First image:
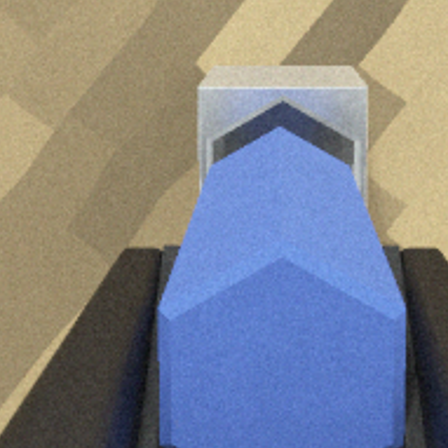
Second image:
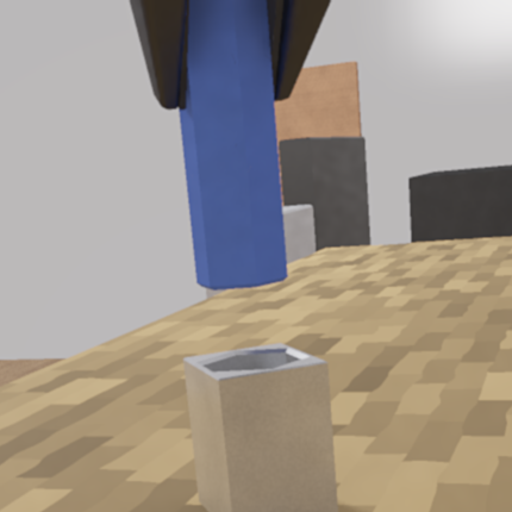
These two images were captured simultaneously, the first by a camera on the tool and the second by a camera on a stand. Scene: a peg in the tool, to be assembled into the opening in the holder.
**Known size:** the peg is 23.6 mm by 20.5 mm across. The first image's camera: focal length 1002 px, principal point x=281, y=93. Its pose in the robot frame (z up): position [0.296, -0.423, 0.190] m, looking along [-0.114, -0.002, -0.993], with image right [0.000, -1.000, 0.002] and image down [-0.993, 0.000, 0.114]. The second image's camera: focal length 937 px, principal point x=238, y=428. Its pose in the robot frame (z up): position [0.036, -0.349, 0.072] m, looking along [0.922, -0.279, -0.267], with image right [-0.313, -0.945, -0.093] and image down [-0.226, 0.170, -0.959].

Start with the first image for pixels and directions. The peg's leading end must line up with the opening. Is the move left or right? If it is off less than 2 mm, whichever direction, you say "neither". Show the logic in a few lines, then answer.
Tip at x=279, y=203, opening at x=283, y=182
Gap along the axis ≈ 19.4 mm
Pushed straight in, it lands at x=279, y=178
Its miss has a component of 3.3 px left
Scale that way ≈ 5.95 px/mm
Offset = 3.3 / 5.95 = 0.6 mm
So: neither

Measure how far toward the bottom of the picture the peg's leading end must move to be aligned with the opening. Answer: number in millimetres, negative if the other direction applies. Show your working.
Tip at x=279, y=203, opening at x=283, y=182
Gap along the axis ≈ 19.4 mm
Pushed straight in, it lands at x=279, y=178
Its miss has a component of 4.4 px toward the top of the picture
Scale that way ≈ 5.86 px/mm
Offset = 4.4 / 5.86 = 0.8 mm
So: 0.8

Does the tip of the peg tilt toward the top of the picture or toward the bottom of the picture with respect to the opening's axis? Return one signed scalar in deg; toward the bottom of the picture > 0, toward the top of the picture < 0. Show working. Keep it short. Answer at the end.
Tip at x=279, y=203
50 mm back along its center line: x=281, y=314
If it were straight, that would be at x=279, y=316
The difference has a component of 2.6 px toward the top of the picture
At about 9.77 px/mm, that's 2.6 / 9.77 = 0.3 mm
Its tail end leans asin(0.3 / 50) = 0° that way
So: 0
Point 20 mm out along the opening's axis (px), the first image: x=283, y=209
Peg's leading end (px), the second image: x=242, y=284
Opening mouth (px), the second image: x=252, y=359
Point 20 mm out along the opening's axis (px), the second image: x=245, y=281
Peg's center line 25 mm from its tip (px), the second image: x=232, y=182
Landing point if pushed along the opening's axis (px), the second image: x=249, y=359
